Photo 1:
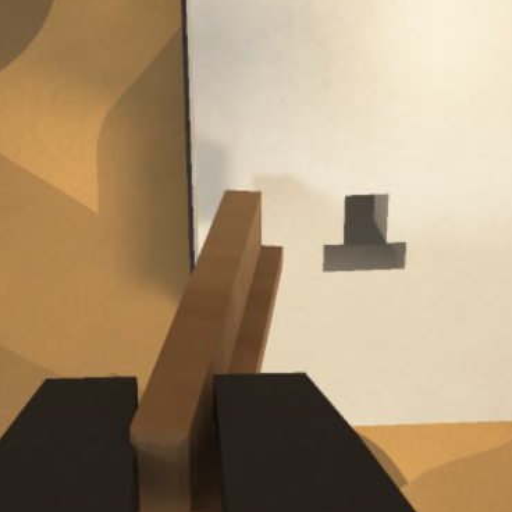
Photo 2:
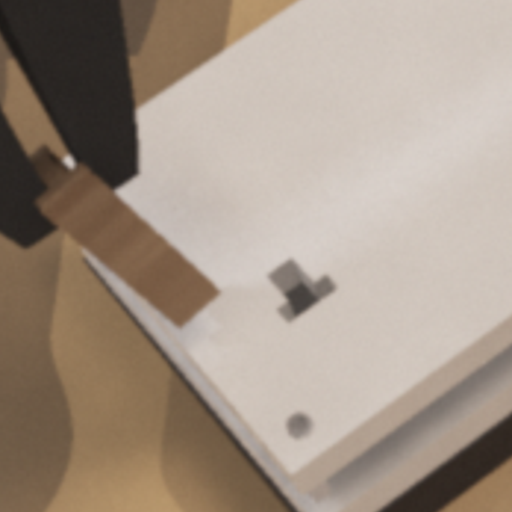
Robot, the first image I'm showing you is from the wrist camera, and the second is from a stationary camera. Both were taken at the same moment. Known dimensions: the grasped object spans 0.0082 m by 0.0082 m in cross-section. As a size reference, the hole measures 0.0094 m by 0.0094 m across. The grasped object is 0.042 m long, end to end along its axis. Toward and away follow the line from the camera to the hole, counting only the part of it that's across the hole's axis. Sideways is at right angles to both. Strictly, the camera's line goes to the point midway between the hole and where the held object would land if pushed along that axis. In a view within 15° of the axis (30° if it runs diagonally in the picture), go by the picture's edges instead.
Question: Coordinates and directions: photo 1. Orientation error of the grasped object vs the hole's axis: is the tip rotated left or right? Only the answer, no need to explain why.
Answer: right
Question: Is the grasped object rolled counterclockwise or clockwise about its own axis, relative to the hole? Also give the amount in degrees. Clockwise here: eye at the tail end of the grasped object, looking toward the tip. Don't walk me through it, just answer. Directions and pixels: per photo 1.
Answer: 1° clockwise
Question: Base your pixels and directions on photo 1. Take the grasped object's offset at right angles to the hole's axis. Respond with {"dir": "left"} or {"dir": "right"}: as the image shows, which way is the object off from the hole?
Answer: {"dir": "left"}
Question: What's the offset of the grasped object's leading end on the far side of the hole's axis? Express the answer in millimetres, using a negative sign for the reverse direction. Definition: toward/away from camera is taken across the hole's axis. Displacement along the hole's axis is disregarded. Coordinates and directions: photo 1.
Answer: -9.1
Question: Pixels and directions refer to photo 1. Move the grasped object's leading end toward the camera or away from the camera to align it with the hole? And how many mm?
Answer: 9.1 mm away
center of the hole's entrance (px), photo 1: [365, 233]
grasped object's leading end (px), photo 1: [244, 225]
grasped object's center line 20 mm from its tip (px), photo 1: [213, 320]
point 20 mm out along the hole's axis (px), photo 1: [409, 320]
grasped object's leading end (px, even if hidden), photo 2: [187, 294]
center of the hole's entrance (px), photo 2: [296, 285]
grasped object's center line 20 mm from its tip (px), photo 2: [124, 238]
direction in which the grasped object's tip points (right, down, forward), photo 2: [0.22, 0.28, 0.94]
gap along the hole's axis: 7.3 mm
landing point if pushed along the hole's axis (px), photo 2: [201, 320]
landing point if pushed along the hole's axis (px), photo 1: [238, 199]
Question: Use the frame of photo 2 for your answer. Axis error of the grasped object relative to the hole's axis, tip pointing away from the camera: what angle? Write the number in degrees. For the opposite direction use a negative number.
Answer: 3
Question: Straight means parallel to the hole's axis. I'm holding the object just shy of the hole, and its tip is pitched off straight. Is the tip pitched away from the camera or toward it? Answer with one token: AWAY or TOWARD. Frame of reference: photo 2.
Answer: AWAY
